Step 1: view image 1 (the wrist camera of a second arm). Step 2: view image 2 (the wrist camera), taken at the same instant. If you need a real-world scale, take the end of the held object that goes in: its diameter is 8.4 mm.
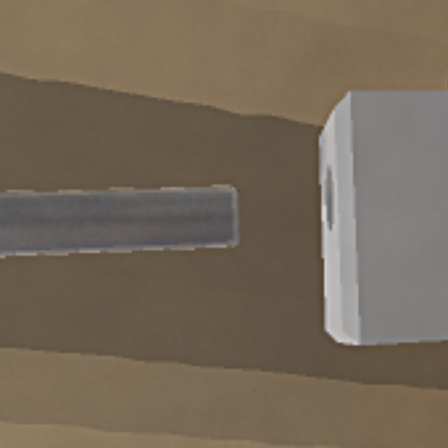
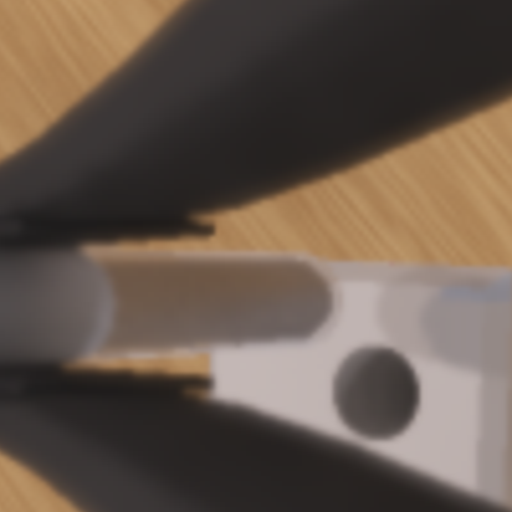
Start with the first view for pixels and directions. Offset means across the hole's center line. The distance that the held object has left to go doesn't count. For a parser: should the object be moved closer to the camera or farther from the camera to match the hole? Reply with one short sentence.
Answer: It should be moved closer to the camera.
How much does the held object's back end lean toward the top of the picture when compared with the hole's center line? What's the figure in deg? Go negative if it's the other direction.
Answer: 0
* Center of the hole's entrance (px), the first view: [329, 197]
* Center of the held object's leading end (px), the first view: [238, 216]
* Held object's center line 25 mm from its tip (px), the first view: [42, 222]
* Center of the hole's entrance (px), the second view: [375, 392]
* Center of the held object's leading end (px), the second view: [304, 300]
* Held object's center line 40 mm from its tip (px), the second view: [17, 306]
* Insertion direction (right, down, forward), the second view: [0.65, 0.02, 0.76]
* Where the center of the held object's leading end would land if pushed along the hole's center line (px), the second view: [367, 300]
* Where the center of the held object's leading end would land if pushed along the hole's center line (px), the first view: [323, 213]
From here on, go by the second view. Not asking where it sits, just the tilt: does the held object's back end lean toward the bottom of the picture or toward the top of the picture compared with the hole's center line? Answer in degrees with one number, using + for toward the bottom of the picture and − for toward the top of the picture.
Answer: 1
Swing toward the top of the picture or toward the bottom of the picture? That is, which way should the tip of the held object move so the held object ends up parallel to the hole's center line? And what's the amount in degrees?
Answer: Down, 1°
